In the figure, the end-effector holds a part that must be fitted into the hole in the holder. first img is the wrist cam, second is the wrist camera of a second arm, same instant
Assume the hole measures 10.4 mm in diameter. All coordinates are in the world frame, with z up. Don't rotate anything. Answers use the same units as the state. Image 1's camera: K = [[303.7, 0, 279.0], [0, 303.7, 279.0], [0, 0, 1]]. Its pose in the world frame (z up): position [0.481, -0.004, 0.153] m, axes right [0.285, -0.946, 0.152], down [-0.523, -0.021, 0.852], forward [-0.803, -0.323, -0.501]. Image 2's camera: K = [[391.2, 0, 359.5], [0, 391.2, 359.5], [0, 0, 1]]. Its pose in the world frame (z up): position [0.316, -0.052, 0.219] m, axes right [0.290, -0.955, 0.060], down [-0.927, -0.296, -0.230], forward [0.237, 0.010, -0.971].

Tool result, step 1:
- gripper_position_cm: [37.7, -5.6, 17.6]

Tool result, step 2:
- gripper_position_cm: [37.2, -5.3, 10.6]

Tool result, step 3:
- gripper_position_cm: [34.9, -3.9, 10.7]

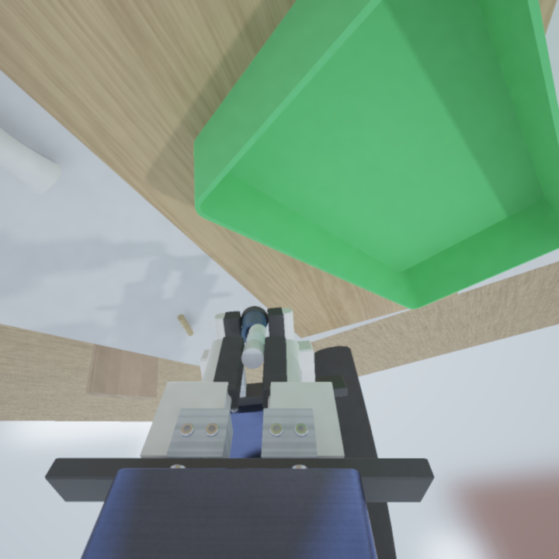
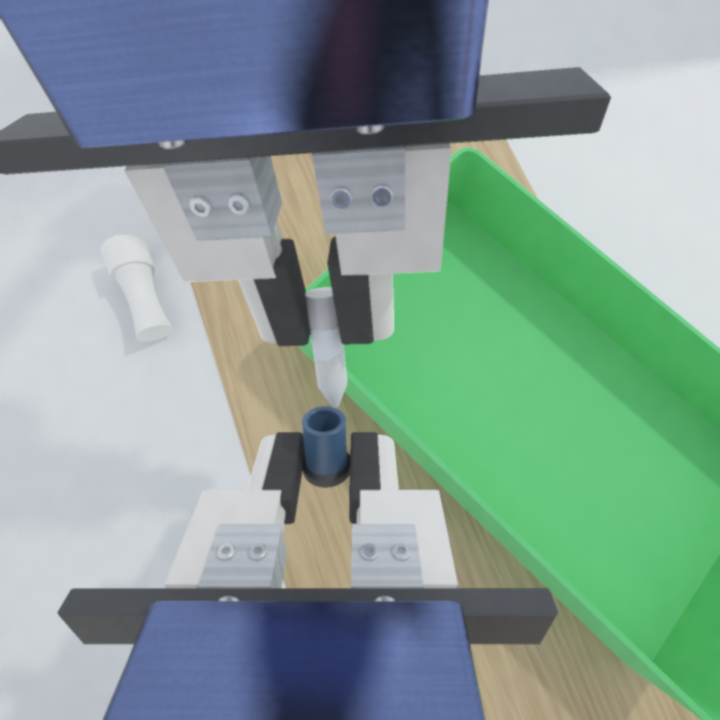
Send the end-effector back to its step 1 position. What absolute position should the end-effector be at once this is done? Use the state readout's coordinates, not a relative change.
[37.7, -5.6, 17.6]

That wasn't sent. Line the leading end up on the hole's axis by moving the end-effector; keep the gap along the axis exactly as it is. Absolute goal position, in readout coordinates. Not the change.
[34.4, -3.7, 11.0]
